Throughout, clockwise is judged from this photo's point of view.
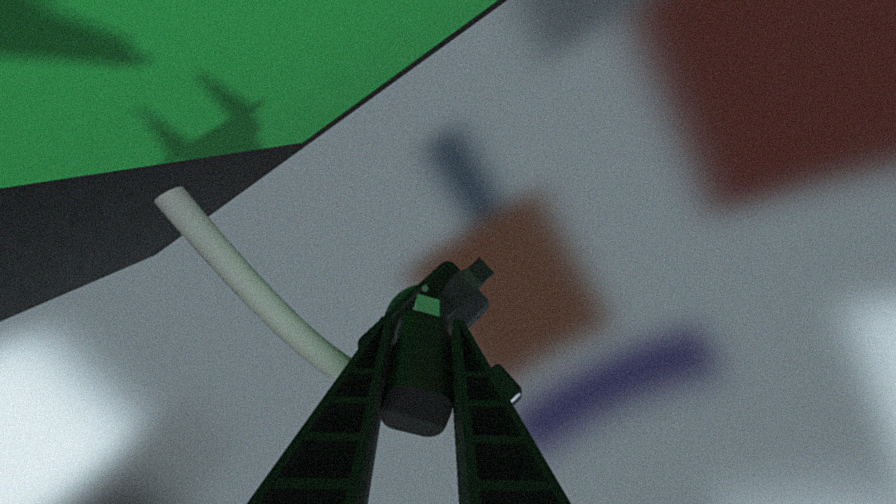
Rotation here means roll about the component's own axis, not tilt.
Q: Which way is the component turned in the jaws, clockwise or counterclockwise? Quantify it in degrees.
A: 14 degrees clockwise
